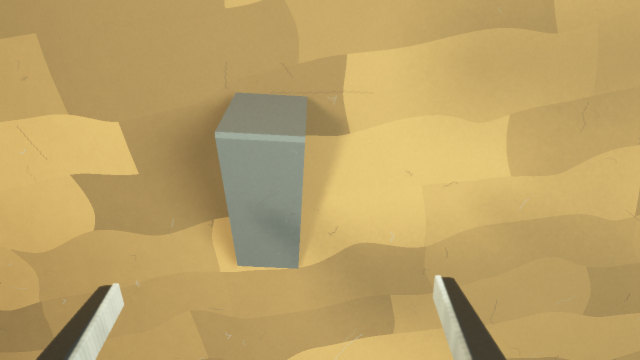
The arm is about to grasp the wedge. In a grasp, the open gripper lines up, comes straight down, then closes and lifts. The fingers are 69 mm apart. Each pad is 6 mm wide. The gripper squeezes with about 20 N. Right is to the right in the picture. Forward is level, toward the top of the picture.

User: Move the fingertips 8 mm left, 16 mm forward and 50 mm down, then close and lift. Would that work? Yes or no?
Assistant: No
